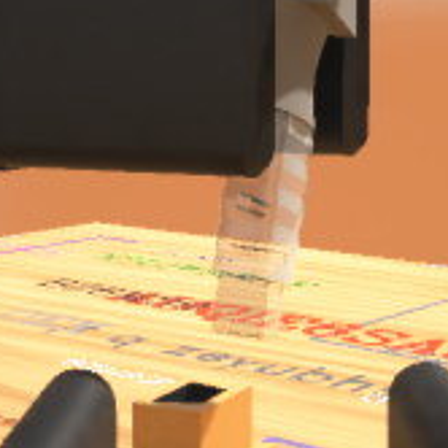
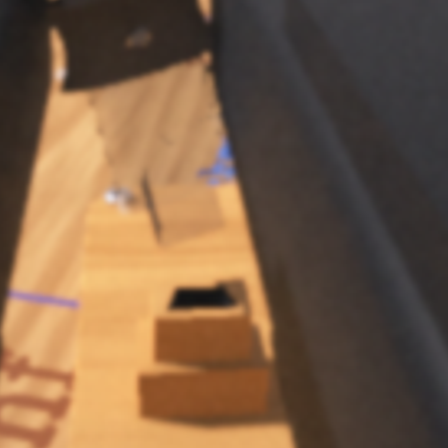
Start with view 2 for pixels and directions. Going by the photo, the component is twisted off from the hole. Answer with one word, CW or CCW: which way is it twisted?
CCW
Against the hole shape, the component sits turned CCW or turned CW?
CCW
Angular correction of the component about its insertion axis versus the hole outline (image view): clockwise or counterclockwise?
clockwise
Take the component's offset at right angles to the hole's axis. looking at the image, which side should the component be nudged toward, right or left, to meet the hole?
right
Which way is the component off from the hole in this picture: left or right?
left
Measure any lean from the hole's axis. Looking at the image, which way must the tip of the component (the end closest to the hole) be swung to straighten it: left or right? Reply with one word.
left
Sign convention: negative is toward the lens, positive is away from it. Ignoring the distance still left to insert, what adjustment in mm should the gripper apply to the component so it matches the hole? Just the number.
-5.4
